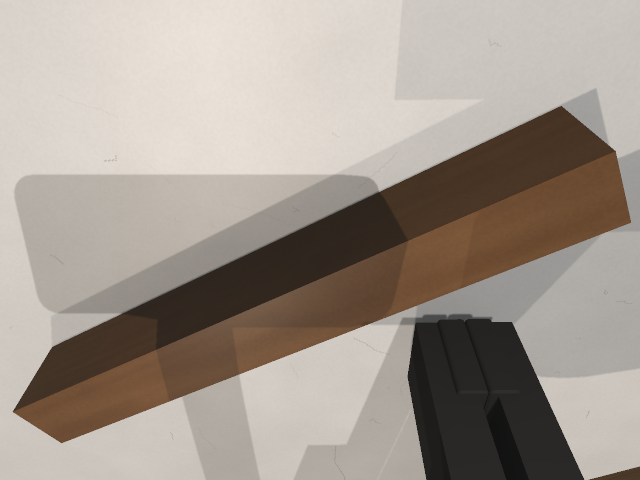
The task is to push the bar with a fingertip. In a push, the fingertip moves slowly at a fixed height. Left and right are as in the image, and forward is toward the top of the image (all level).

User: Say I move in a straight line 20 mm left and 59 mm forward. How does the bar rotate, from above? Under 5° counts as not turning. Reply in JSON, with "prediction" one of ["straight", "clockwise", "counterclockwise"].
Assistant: {"prediction": "counterclockwise"}

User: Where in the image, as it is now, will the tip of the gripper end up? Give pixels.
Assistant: (408, 162)

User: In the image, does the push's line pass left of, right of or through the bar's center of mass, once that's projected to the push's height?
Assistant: Right of it
